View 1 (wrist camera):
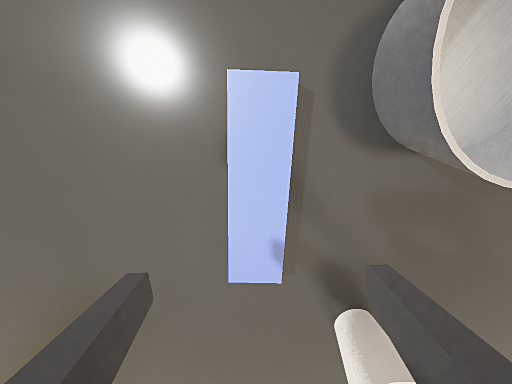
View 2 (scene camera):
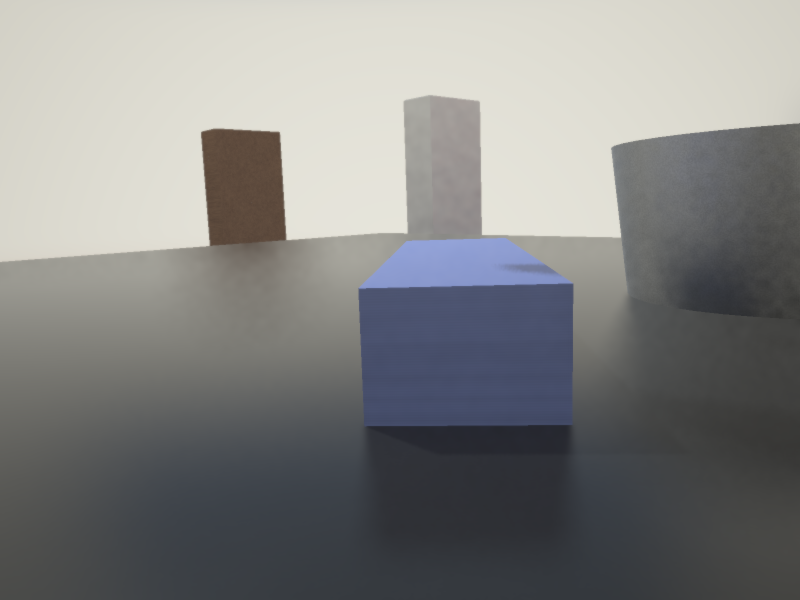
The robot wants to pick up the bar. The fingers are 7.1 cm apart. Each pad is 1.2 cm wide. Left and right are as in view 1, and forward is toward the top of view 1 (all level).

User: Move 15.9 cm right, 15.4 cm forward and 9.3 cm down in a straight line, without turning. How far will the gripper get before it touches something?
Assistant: About 17.8 cm
